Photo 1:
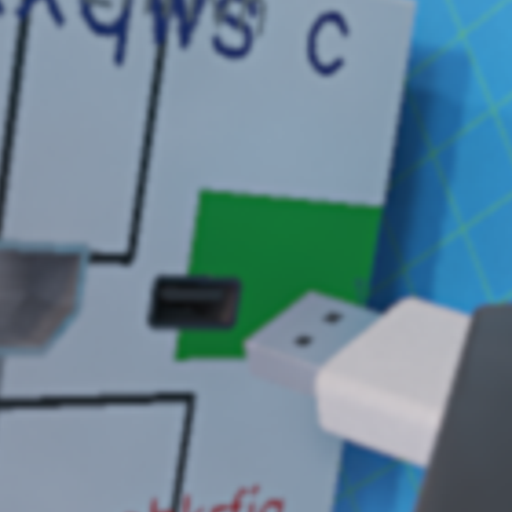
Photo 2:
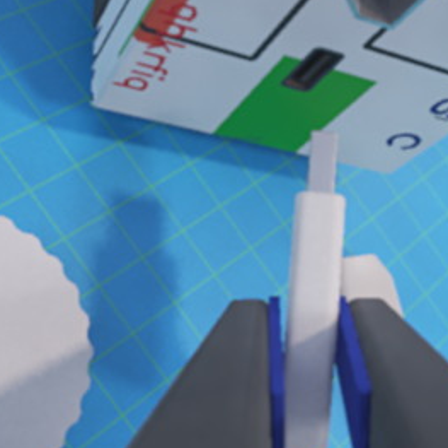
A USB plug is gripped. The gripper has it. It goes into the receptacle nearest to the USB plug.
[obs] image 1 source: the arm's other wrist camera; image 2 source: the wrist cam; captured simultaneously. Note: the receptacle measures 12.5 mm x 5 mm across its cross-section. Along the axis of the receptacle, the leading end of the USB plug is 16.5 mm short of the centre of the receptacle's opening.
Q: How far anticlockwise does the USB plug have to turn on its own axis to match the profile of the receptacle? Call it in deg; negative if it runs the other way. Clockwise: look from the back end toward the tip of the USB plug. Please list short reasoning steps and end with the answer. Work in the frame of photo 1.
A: Across its tip, its midline runs from [277, 315] to [282, 349]
Matched to the receptacle, that would run from [283, 313] to [276, 351]
So it's rolled about 28° anticlockwise
Answer: -28
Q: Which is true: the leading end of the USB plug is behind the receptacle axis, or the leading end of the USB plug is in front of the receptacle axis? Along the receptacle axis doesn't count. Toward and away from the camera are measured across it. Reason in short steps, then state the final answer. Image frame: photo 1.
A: Photo 1: tip at [280, 332], receptacle at [195, 302]
Photo 2: tip at [322, 144], receptacle at [311, 70]
Let g be the gap along the axis, d the offset away from photo 1's camera, and s the offset downward in photo 1
s ≈ 0.3 mm
In photo 1 it looks 9.9 mm out along the axis: 0.69 g + 0.73 d = 9.9
In photo 2 it looks 1.2 mm across the axis (right is positive): -0.71 d - 0.71 s = 1.2
Solving: g = 16.5 mm, d = -2.0 mm
Answer: in front
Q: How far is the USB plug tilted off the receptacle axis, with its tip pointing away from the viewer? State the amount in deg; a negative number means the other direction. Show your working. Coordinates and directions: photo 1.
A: Tip at [280, 332]
20 mm back along its center line: [426, 382]
If it were straight, that would be at [411, 374]
The difference has a component of 18.3 px away from the viewer
At about 5.9 px/mm, that's 18.3 / 5.9 = 3.1 mm
Its back end leans asin(3.1 / 20) = 9° that way, so its tip points toward the viewer
Answer: -9
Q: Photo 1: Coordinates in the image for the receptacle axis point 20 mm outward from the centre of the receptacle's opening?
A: [314, 340]
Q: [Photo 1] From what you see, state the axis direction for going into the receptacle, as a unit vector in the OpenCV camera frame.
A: [-0.78, -0.24, 0.57]
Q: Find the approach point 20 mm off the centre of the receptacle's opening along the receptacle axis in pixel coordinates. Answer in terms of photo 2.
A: [317, 166]
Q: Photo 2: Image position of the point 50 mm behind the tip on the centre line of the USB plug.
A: [302, 430]
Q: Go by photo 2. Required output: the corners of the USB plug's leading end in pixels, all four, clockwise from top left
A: [311, 129], [338, 131], [332, 157], [308, 155]
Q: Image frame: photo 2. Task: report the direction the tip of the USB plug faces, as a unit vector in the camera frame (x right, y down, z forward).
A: [0.08, -0.97, 0.24]
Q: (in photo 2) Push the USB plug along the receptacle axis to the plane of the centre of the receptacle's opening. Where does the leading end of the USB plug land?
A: [318, 64]
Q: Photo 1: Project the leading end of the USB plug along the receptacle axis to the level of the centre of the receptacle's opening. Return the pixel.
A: [182, 301]
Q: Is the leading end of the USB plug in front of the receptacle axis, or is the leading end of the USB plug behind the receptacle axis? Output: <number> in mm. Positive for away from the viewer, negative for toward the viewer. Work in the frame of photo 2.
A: -1.7
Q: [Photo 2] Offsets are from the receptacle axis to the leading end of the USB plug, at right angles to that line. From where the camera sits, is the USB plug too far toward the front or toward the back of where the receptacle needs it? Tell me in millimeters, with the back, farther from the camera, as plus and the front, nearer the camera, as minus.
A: -1.7 mm
